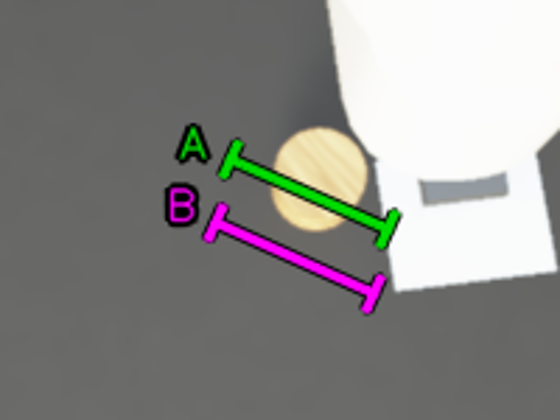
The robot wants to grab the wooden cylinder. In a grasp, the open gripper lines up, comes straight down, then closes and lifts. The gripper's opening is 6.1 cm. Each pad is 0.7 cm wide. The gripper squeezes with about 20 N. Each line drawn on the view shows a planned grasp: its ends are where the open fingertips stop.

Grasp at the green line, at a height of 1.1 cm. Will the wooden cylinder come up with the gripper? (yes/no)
yes
